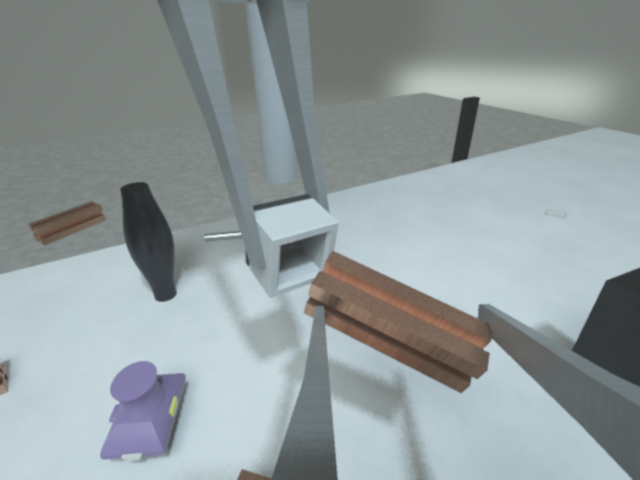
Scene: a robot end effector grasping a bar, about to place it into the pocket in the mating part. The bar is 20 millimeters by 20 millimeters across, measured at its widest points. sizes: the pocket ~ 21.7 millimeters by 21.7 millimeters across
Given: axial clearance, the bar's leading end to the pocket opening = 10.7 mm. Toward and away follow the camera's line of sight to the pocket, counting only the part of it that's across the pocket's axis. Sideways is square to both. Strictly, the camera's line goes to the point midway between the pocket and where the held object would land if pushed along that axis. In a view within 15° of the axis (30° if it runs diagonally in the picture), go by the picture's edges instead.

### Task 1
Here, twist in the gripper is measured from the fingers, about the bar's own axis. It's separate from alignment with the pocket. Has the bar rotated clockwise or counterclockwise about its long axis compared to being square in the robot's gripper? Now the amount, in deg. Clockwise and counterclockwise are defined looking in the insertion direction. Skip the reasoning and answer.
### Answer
clockwise, 22°
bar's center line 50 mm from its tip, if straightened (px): (400, 379)
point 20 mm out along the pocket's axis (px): (330, 291)
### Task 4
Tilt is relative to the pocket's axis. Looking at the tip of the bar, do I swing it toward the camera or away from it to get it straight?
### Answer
Away
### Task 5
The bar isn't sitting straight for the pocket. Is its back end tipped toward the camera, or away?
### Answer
Away
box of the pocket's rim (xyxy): [279, 233, 328, 287]
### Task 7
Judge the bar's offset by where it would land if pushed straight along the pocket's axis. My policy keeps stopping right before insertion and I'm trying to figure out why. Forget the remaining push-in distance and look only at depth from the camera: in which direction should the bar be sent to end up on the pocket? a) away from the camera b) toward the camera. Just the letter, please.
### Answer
b
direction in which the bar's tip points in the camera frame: [-0.89, -0.41, 0.18]
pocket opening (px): (304, 260)
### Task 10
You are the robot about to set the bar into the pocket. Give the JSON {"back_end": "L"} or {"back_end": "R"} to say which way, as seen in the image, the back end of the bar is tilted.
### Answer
{"back_end": "R"}
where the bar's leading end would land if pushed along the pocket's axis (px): (304, 266)
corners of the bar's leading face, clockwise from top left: (332, 250), (323, 280), (303, 313), (311, 283)
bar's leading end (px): (317, 281)
